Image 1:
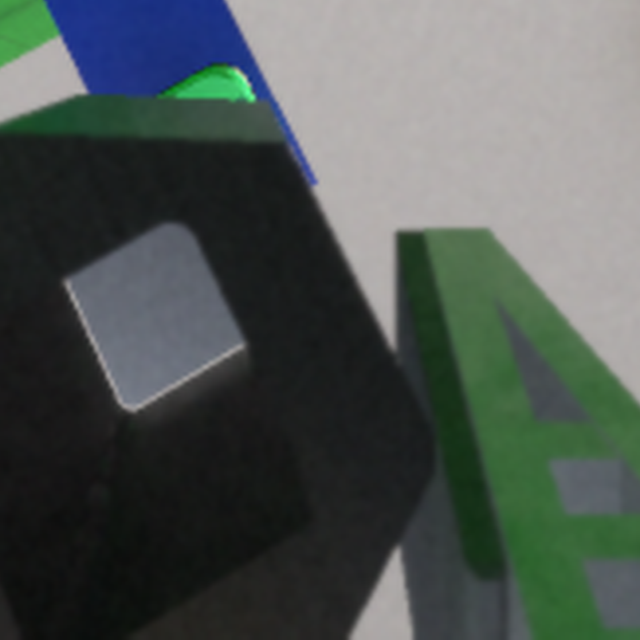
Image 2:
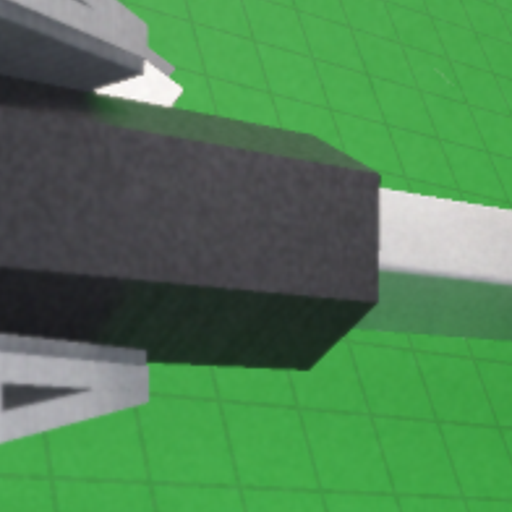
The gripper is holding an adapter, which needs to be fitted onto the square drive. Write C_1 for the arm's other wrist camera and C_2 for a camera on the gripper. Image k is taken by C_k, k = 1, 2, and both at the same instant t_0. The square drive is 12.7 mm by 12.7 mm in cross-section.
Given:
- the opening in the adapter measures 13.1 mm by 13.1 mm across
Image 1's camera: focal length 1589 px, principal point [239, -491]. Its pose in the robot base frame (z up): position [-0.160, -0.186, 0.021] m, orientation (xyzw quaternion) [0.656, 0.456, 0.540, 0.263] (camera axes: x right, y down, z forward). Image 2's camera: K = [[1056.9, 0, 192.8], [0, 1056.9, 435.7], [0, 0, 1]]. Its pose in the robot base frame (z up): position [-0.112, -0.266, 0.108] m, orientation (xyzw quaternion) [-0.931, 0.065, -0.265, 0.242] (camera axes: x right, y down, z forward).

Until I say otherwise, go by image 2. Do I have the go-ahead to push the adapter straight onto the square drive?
Yes. It's lined up and straight, so push it straight on.
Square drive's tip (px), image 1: [166, 276]
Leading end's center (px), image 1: [166, 276]
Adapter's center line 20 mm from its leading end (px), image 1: [151, 324]
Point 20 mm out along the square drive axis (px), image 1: [151, 324]
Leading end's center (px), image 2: [312, 253]
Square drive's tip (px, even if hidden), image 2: [313, 253]
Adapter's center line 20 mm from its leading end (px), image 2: [165, 235]
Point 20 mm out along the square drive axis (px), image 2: [167, 235]
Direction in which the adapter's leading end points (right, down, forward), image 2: [0.85, 0.01, 0.52]
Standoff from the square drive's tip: 0 mm
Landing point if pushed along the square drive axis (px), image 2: [313, 253]
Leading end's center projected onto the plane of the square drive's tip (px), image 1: [166, 276]
